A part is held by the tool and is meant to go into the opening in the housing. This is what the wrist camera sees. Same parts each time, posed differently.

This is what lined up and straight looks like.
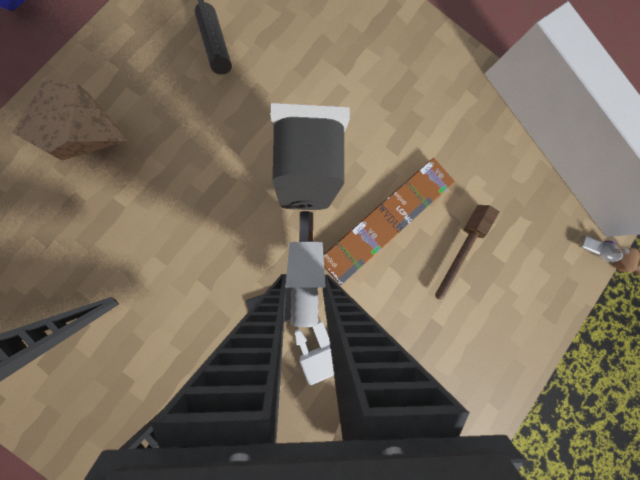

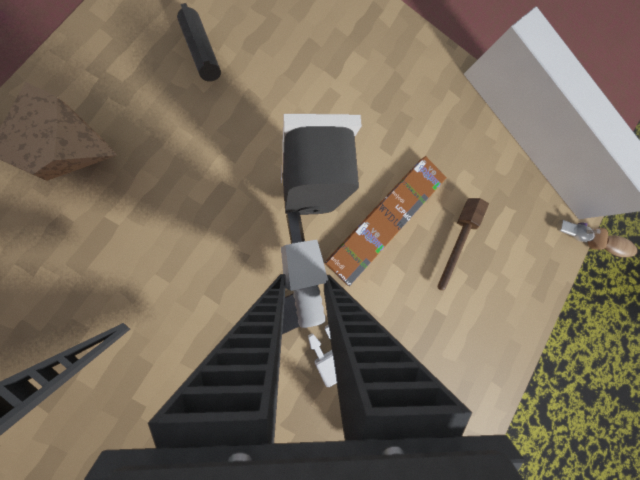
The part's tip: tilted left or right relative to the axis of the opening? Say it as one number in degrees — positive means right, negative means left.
-6
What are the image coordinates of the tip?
[292, 213]
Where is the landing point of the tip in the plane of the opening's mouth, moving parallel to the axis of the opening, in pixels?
[292, 212]

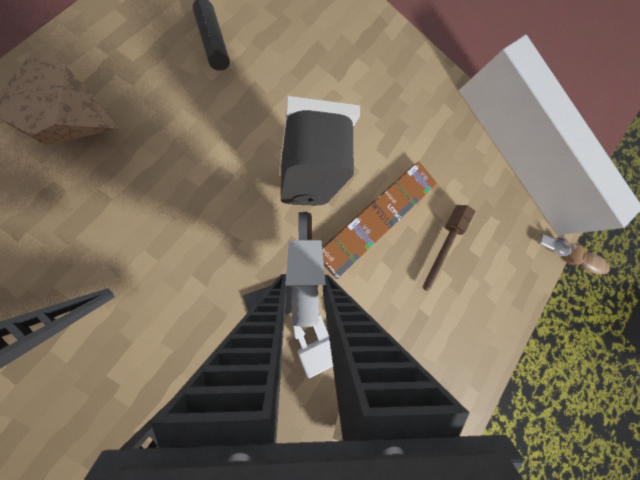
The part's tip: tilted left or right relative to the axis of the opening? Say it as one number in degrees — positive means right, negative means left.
-1
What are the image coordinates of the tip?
[304, 213]
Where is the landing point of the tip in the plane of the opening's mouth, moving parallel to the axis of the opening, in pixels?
[304, 199]

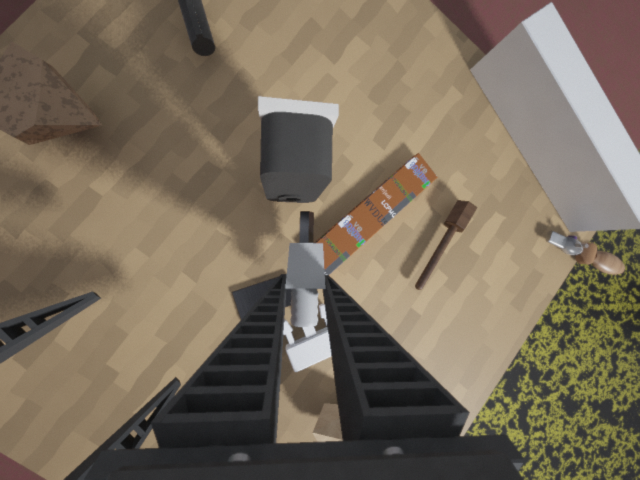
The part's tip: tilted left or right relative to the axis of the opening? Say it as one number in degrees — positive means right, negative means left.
0
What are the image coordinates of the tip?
[306, 211]
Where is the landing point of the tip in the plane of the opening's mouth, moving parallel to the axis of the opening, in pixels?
[306, 198]

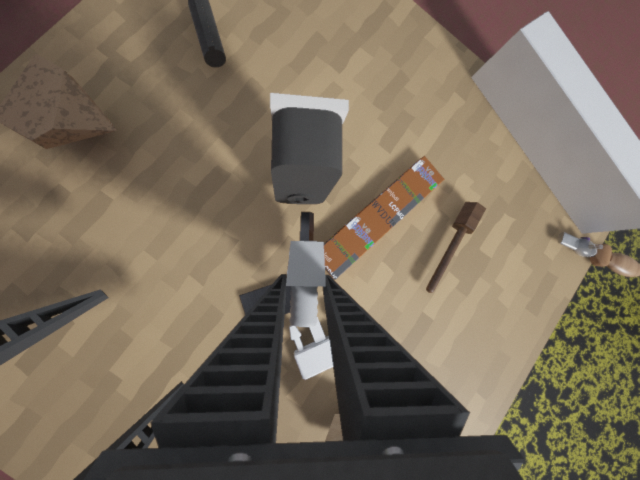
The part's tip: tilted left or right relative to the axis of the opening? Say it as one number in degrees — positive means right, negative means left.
1
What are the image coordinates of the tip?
[306, 212]
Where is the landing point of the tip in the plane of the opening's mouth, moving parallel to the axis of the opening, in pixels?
[306, 200]

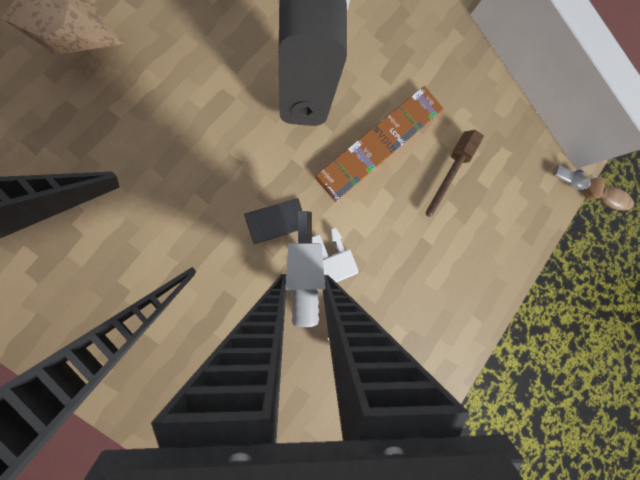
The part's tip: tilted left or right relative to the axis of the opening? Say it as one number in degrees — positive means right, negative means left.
-1
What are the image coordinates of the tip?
[304, 211]
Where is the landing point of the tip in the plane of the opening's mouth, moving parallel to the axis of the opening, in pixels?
[305, 106]

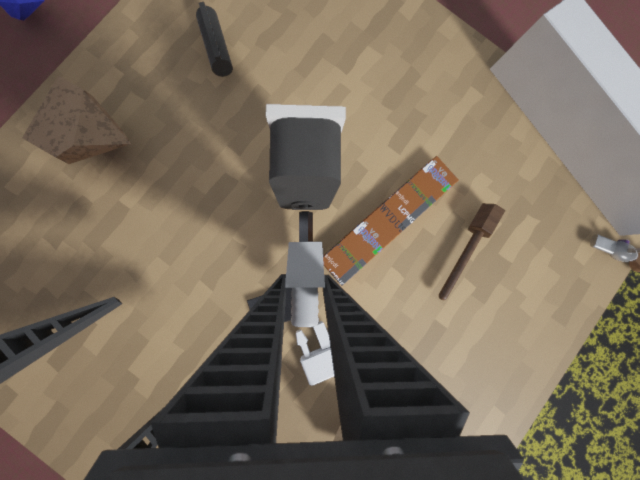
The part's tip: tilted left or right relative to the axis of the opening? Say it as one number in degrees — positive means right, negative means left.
0
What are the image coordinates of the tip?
[305, 212]
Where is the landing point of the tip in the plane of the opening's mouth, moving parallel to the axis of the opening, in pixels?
[305, 206]

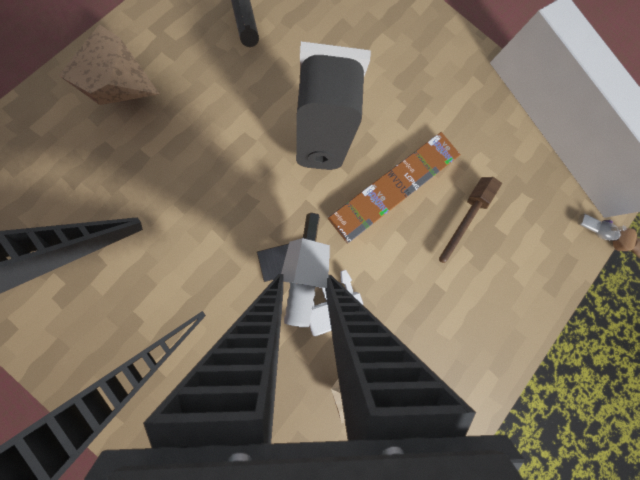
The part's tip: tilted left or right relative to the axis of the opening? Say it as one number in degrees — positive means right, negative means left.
4
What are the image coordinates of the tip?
[313, 214]
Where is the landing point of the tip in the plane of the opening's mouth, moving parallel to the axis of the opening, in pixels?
[317, 158]
